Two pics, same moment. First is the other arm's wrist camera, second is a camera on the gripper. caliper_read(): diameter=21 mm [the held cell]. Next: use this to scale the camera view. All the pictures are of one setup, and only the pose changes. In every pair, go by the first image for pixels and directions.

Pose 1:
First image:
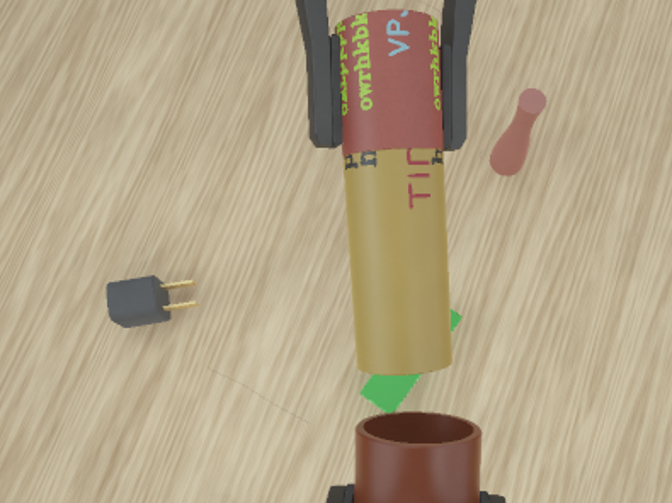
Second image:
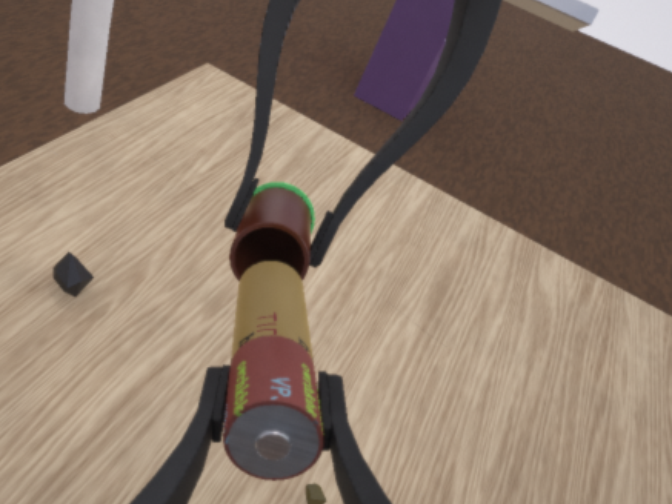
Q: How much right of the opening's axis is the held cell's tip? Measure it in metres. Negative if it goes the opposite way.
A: -0.0033
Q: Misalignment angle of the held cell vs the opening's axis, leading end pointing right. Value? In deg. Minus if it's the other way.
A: 4
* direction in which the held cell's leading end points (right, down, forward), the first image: [0.06, 0.98, 0.17]

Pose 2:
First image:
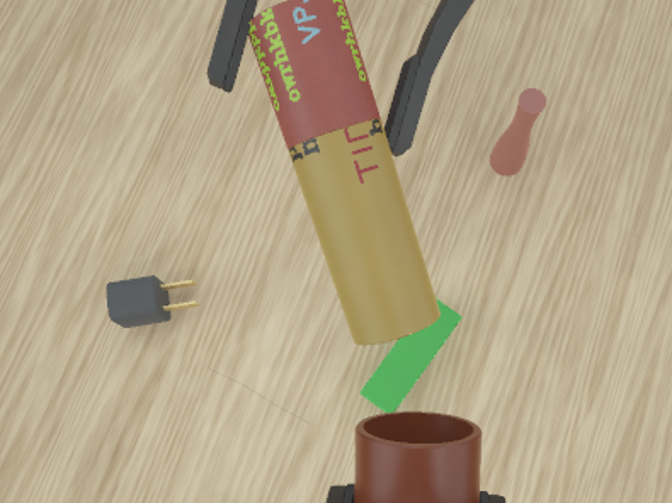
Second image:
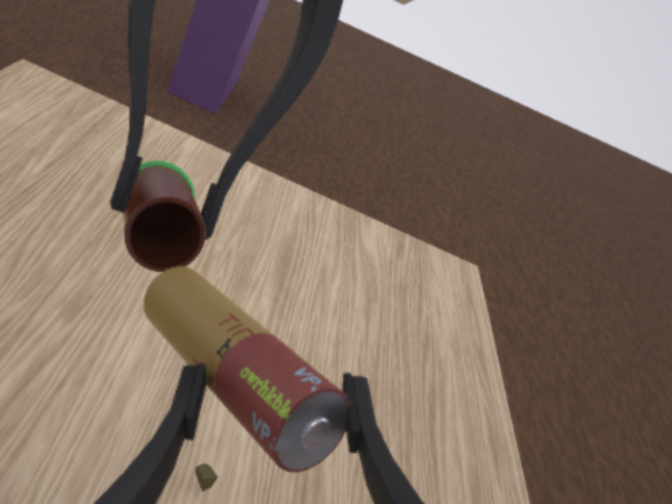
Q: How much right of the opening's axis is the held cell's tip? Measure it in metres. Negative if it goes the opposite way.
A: -0.0052
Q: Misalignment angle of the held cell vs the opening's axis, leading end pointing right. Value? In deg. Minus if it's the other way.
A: 18
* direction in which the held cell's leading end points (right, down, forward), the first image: [0.30, 0.92, 0.23]

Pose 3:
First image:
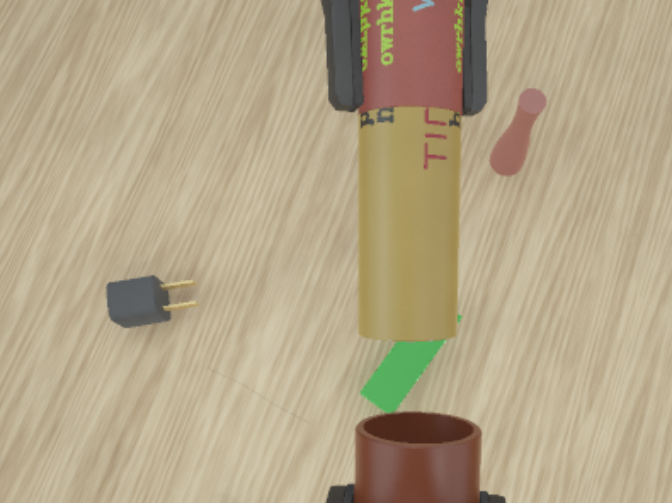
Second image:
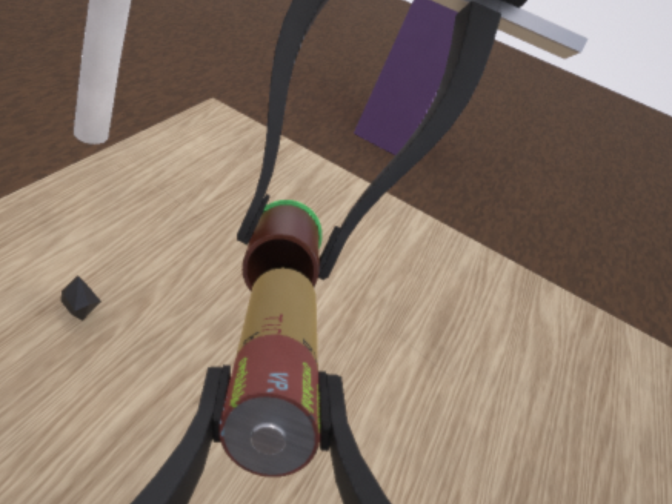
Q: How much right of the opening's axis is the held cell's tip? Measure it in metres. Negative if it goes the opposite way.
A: -0.0028
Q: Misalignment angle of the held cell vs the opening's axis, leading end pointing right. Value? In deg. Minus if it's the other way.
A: 1
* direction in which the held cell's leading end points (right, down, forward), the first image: [-0.01, 0.99, 0.14]

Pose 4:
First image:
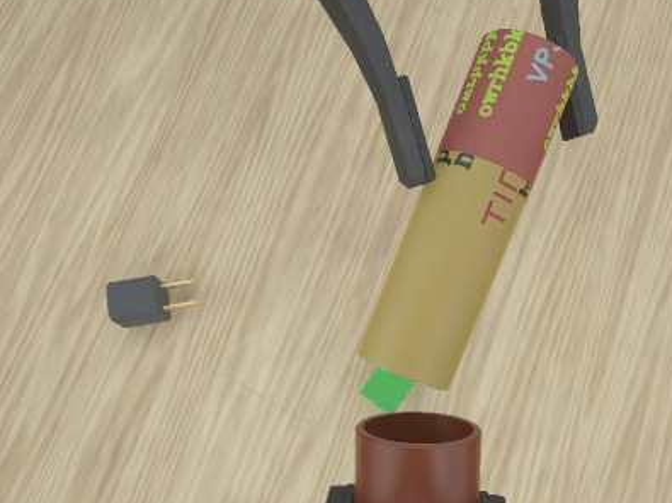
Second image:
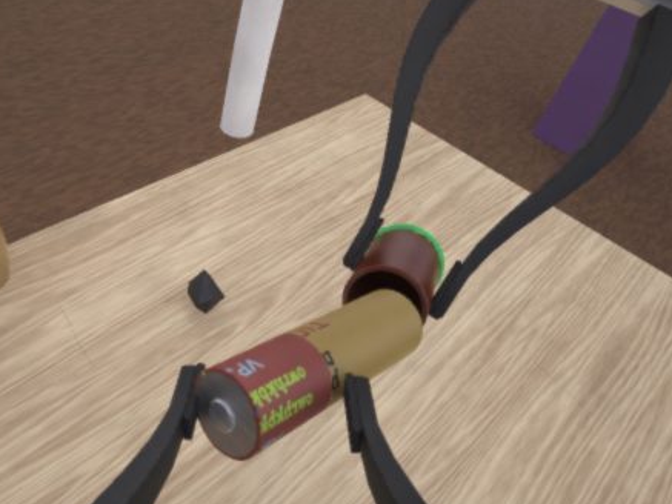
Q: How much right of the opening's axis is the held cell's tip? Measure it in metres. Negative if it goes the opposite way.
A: -0.0037
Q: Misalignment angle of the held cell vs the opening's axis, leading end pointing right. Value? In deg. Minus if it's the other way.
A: -21
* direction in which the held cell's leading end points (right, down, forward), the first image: [-0.37, 0.93, 0.05]

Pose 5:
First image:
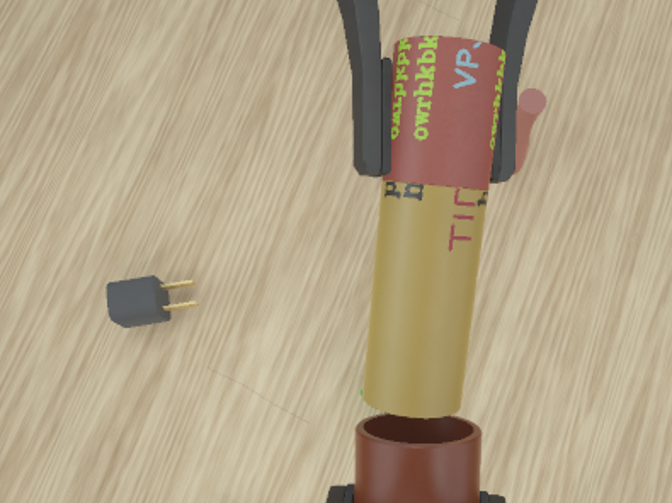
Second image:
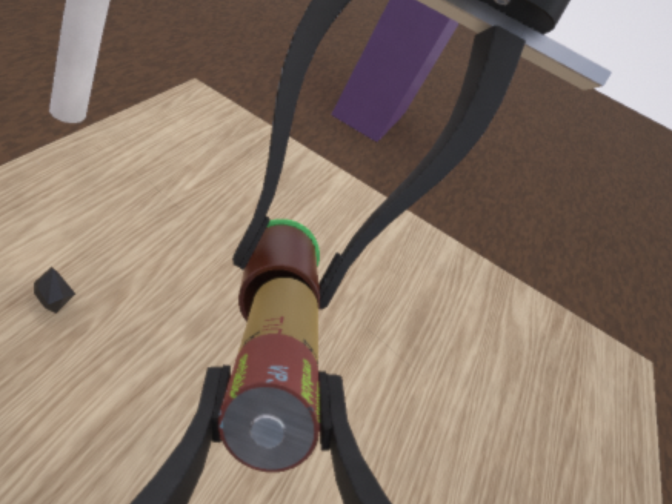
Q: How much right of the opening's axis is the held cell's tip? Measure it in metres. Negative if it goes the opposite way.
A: -0.0016
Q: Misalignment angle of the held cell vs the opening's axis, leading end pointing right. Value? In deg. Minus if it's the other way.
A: -5
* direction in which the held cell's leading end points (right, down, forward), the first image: [-0.10, 0.97, 0.22]
